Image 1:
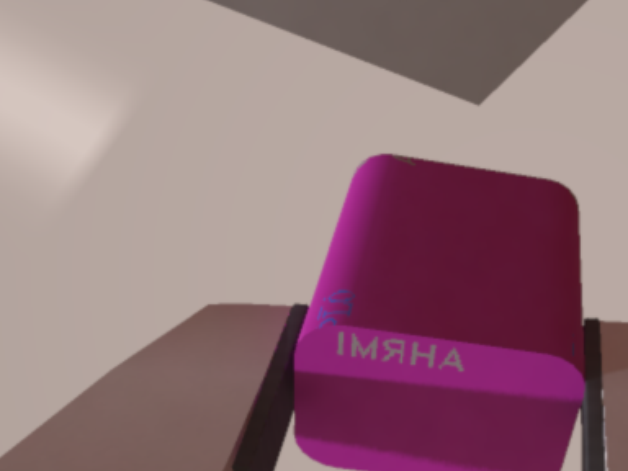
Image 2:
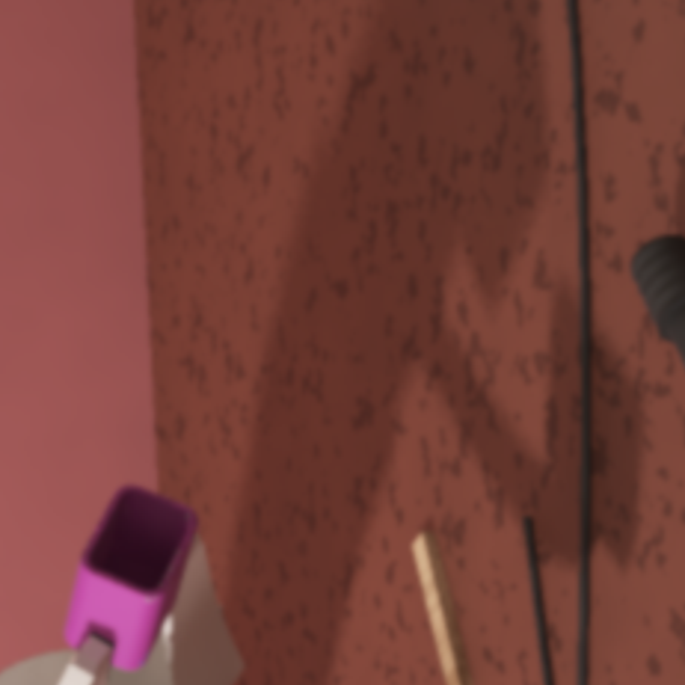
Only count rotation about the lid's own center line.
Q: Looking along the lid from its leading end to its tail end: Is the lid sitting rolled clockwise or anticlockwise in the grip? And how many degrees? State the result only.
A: 8° anticlockwise

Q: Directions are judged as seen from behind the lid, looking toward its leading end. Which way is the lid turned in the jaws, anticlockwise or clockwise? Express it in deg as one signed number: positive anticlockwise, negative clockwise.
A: -8

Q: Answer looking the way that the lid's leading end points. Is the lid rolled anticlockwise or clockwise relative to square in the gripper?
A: clockwise
